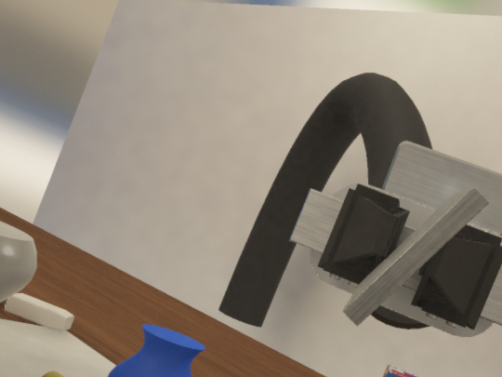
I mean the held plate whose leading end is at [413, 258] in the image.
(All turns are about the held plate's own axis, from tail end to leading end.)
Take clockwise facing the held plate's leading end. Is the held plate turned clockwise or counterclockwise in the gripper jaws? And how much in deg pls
Clockwise, 24 deg
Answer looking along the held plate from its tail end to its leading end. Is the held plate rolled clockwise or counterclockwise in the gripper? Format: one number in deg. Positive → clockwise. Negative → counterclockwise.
-24
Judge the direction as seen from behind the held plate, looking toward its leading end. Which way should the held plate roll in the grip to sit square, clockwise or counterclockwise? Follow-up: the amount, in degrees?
Clockwise, 24 deg
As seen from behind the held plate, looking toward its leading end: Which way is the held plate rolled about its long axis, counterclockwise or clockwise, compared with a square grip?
Counterclockwise
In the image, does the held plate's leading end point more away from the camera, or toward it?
Toward
